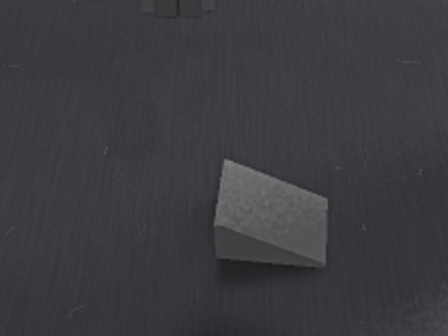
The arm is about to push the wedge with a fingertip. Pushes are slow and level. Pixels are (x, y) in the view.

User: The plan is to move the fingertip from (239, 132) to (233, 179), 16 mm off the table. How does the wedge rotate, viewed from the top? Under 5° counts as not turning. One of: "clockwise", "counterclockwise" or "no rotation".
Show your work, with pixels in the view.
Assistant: In the view, it goes mostly down.
The center of mass is at (259, 217). Projected to the push's height, it's at (259, 205).
The push's line passes left of the center of mass.
Pushing down, left of the center of mass, turns it counterclockwise.
Answer: counterclockwise
